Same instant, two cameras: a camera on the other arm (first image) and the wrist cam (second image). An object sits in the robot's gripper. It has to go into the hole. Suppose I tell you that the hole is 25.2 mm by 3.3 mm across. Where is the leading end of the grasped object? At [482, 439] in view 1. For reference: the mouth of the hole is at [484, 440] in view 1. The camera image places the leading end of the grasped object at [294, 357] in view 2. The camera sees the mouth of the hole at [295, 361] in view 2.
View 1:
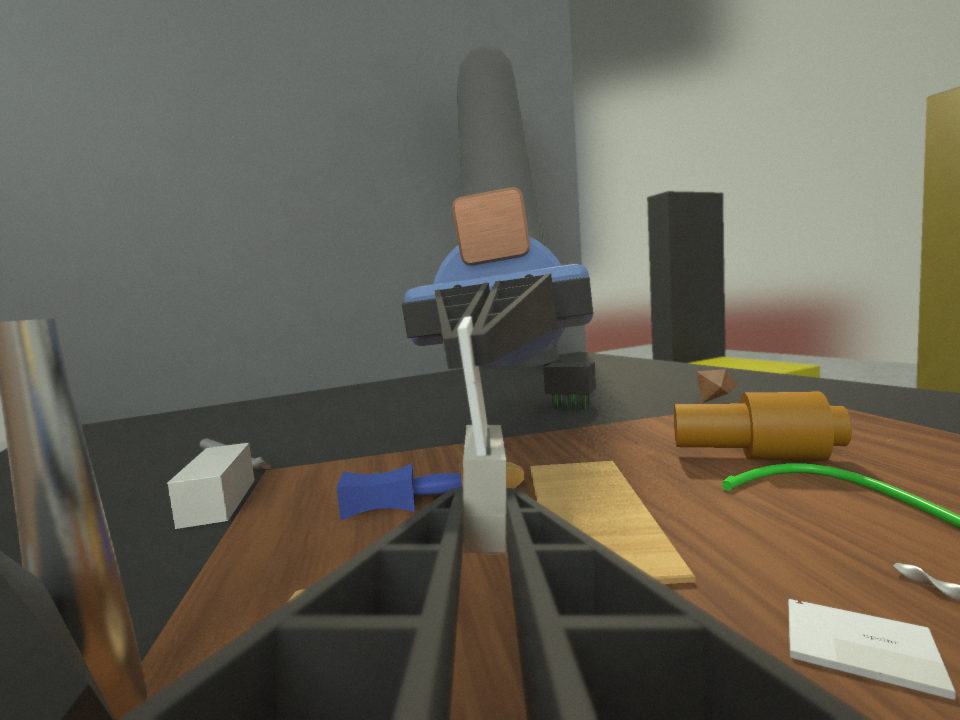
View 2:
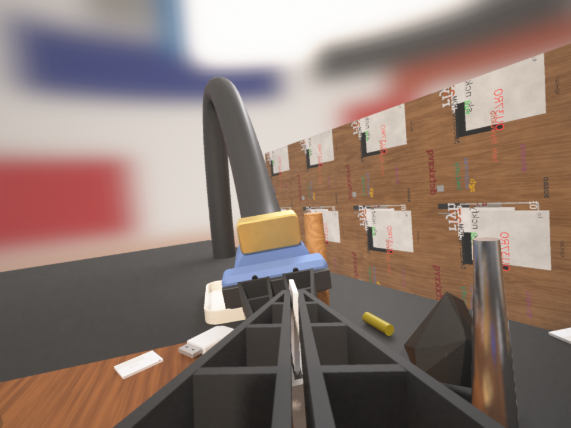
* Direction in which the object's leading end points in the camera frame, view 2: [0.02, 1.00, 0.00]
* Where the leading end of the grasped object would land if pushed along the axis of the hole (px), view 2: [295, 359]
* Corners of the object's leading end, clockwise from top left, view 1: [480, 425], [487, 424], [485, 455], [477, 456]
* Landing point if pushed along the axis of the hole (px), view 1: [482, 442]
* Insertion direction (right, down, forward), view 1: [0.00, 0.99, 0.13]
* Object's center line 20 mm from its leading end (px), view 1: [471, 367]
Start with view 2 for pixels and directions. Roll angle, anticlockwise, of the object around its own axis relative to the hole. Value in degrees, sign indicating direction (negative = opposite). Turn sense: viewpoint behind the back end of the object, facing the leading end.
-2
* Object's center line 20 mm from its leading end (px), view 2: [293, 312]
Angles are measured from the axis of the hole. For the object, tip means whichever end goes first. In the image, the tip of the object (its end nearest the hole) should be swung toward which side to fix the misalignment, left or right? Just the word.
right
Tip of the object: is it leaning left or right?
Left.
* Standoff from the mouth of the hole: 1 mm
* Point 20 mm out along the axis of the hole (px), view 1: [484, 367]
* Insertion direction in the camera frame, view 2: [0.16, 0.98, 0.06]
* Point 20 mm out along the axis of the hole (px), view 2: [287, 317]
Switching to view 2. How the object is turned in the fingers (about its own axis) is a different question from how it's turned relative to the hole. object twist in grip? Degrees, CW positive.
-4°
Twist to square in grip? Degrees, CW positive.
+4°
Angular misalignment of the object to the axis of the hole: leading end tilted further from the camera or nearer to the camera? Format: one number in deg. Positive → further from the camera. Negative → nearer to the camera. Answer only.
-3
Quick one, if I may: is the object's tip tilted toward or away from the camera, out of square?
Toward
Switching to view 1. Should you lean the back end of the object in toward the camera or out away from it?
away
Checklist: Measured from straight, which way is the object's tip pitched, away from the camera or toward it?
The tip is pitched 3° away from the camera.
